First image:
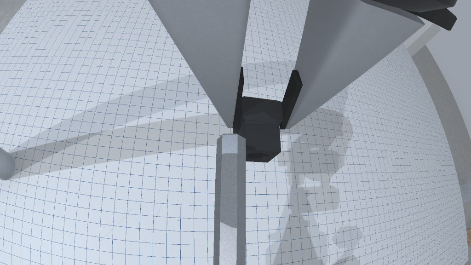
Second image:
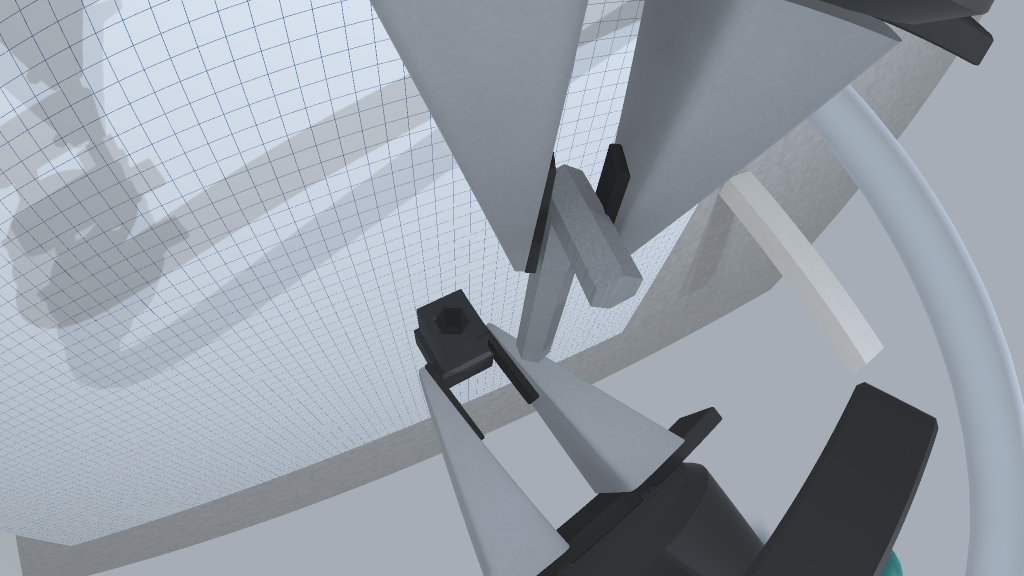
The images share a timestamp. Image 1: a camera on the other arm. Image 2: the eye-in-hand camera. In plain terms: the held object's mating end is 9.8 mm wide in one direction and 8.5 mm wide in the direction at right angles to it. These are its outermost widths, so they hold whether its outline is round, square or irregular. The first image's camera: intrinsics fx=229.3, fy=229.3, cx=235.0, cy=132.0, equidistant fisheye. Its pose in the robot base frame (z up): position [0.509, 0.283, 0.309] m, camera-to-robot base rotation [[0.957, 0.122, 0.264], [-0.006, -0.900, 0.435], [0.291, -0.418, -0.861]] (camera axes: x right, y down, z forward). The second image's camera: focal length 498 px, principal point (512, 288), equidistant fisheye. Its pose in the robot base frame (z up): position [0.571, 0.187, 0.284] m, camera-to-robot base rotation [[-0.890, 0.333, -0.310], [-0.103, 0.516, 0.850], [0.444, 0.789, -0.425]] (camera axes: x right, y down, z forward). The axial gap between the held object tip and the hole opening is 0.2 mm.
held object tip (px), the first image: (231, 137)
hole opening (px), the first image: (257, 156)
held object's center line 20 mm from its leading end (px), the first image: (230, 197)
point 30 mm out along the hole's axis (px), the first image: (258, 227)
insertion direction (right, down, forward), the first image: [0.01, -0.92, 0.39]
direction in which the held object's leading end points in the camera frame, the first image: [0.01, -0.92, 0.39]
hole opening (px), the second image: (452, 319)
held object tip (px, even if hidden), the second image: (532, 349)
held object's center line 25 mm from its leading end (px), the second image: (544, 302)
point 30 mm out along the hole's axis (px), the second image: (449, 257)
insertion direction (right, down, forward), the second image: [-0.08, 0.56, 0.83]
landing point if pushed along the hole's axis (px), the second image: (532, 349)
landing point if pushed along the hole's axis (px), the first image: (231, 137)
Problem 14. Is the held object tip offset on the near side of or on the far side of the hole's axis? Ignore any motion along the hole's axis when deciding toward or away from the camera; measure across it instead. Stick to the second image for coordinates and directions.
near side
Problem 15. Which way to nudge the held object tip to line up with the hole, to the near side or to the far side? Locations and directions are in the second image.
far side
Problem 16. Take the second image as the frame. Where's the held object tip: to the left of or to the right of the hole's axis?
right
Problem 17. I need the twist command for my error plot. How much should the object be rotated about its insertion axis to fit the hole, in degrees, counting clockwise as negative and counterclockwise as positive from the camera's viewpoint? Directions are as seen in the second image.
14°
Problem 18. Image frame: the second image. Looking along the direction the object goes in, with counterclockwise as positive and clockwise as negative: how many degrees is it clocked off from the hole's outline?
-14°
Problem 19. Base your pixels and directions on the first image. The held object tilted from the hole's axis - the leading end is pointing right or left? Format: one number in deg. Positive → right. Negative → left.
0
